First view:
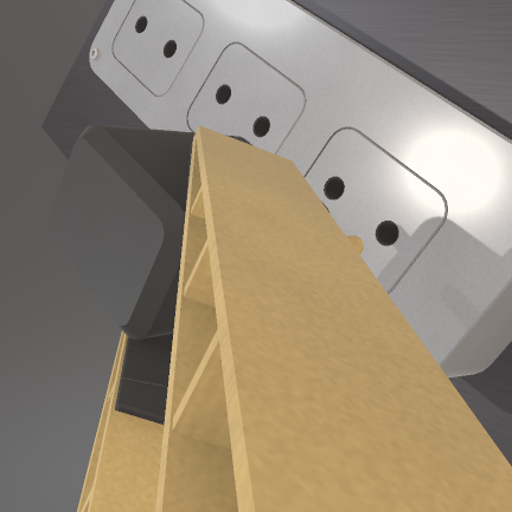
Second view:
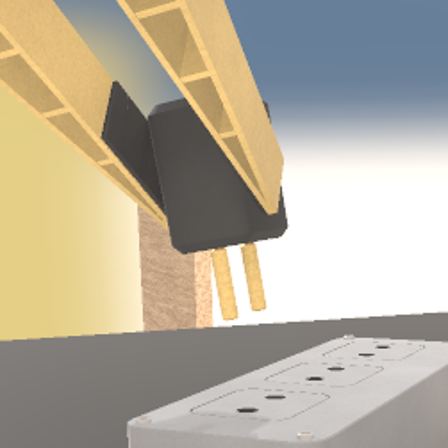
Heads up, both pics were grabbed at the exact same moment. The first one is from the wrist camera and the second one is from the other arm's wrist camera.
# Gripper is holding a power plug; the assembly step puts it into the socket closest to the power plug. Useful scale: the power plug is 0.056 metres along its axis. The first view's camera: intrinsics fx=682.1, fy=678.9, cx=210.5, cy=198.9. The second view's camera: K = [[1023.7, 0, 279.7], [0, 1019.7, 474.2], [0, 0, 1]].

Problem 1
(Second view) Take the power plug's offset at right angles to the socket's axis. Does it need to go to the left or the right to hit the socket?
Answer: right

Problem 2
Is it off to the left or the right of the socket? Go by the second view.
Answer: left

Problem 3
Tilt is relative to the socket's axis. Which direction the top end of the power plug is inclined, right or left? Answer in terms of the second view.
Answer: It is inclined to the left.

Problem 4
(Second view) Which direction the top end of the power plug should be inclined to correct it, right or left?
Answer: It should be inclined to the right.

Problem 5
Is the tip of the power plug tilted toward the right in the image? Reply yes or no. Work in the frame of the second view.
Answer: yes

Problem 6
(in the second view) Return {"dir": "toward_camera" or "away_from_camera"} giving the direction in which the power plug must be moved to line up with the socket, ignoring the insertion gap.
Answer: {"dir": "away_from_camera"}

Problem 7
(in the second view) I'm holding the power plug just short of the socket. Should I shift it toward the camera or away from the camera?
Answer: I should shift it away from the camera.

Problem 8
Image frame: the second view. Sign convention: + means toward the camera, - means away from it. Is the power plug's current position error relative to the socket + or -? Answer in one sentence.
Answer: The error is +.

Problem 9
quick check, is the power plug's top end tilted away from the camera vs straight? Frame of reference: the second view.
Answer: yes

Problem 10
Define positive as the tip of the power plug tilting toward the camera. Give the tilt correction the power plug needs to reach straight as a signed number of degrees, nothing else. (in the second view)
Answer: -3

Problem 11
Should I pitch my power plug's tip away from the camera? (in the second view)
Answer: Yes.
